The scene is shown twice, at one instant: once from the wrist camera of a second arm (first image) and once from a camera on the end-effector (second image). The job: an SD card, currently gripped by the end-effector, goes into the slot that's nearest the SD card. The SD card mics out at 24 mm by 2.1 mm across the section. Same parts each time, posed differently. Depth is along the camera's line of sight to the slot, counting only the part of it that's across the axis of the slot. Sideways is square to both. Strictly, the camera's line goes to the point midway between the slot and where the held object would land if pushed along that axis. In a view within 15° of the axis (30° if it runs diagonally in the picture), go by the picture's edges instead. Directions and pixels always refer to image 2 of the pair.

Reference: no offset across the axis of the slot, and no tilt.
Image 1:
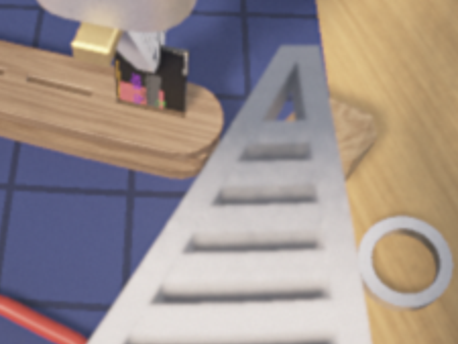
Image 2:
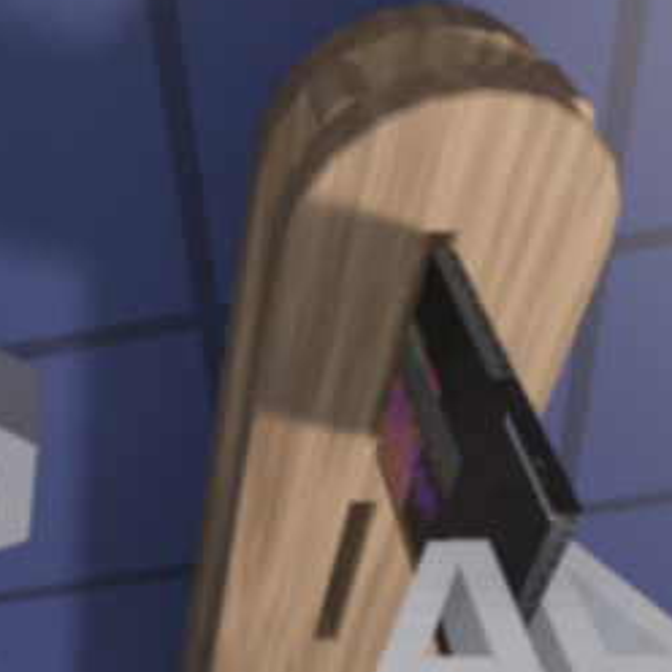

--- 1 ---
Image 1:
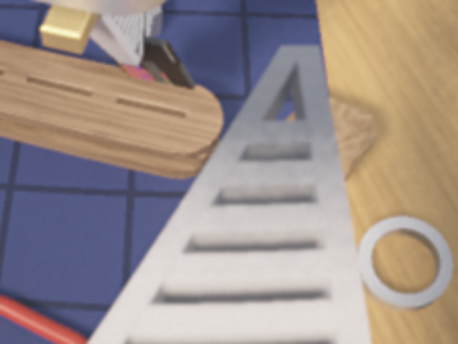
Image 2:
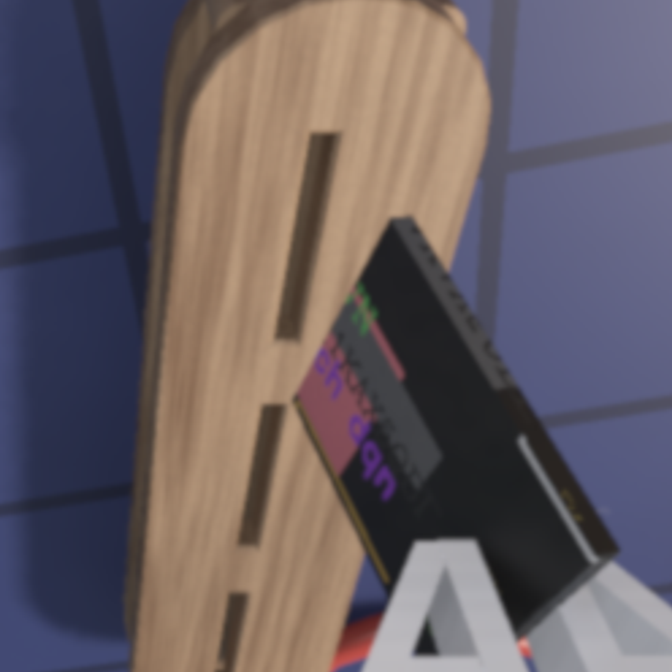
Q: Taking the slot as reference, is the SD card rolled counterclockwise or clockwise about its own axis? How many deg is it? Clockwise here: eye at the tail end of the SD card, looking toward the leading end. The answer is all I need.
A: 7 degrees clockwise

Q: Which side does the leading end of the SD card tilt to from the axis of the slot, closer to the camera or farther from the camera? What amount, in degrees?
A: 19 degrees closer

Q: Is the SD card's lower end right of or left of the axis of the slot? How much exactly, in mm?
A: 1.7 mm right

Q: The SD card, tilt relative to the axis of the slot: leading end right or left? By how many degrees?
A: 9 degrees left

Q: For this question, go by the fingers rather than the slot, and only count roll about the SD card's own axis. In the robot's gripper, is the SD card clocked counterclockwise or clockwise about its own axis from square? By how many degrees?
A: 9 degrees clockwise

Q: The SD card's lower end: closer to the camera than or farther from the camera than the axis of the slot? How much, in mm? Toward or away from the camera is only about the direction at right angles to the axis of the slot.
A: 3.1 mm closer

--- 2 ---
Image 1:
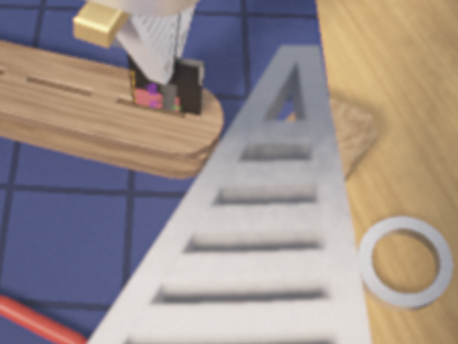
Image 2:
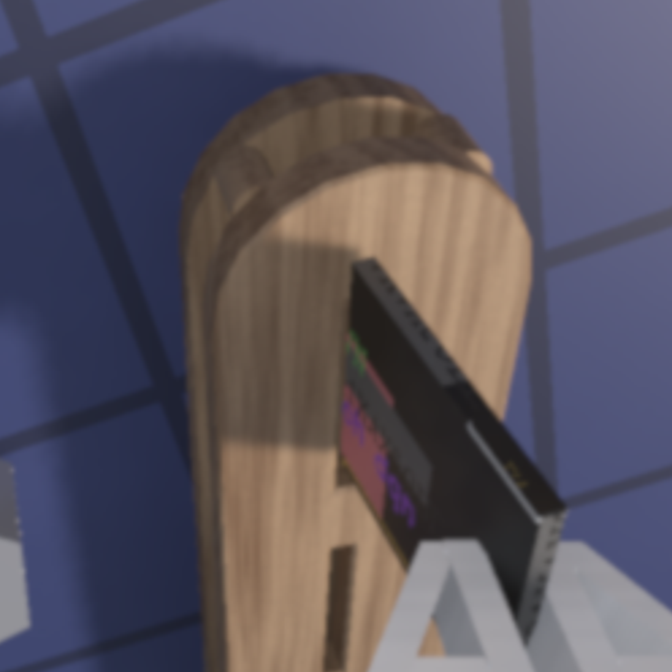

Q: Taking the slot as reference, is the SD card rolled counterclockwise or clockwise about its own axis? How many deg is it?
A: 1 degree counterclockwise

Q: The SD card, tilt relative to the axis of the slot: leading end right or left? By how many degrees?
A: 5 degrees left

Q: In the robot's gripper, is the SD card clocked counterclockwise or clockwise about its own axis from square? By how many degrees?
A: 8 degrees counterclockwise

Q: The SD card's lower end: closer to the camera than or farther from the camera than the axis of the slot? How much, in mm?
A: 5.3 mm closer
